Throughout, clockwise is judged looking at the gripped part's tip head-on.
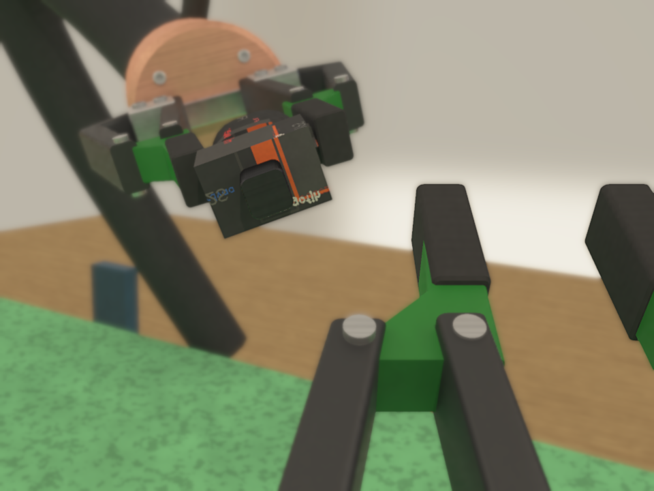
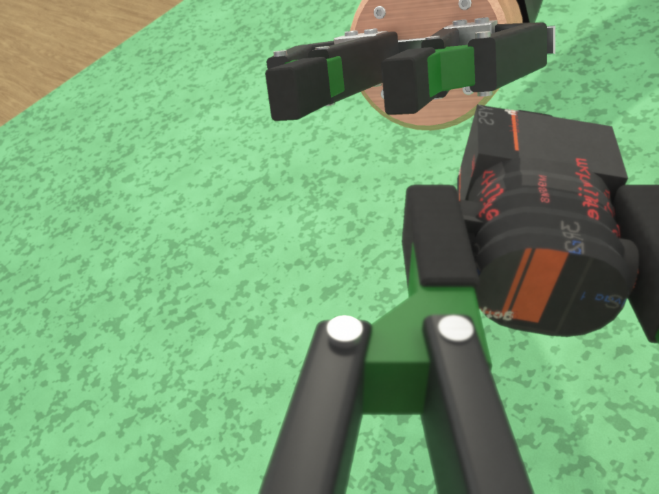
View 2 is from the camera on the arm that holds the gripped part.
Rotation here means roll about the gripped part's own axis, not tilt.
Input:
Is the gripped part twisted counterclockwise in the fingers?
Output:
Yes

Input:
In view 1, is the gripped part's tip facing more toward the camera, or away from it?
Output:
Toward
